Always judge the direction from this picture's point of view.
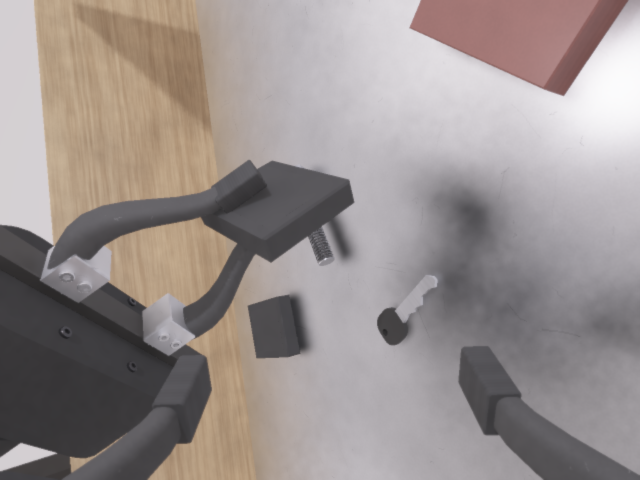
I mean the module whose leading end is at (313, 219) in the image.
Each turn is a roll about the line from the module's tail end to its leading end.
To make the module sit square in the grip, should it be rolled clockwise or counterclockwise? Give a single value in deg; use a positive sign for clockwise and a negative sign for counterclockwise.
-17
